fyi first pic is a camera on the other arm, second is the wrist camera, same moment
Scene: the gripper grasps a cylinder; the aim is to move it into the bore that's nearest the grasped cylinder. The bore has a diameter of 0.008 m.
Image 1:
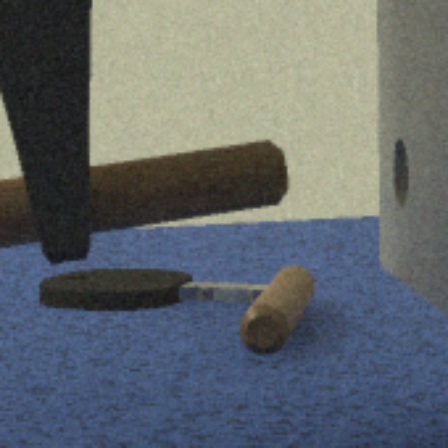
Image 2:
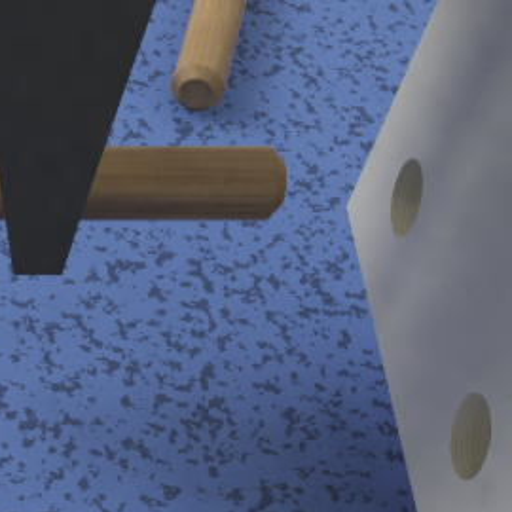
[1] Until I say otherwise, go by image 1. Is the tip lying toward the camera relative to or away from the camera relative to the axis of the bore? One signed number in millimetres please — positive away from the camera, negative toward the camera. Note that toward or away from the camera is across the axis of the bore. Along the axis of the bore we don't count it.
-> -1

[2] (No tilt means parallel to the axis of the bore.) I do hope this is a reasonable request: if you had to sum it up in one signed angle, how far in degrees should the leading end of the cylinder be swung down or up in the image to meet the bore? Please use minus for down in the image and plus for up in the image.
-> -7°
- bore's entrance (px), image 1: [400, 173]
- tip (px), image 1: [284, 170]
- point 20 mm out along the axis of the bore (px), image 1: [227, 177]
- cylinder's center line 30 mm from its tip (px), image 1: [16, 211]
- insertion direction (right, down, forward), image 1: [0.99, 0.01, 0.16]
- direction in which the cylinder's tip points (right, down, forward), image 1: [0.98, -0.12, 0.16]
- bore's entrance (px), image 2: [406, 198]
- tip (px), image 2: [281, 183]
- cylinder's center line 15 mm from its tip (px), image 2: [133, 183]
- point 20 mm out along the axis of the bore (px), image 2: [216, 179]
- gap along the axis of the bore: 14 mm
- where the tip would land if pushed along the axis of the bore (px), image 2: [409, 196]
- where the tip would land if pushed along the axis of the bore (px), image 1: [401, 167]
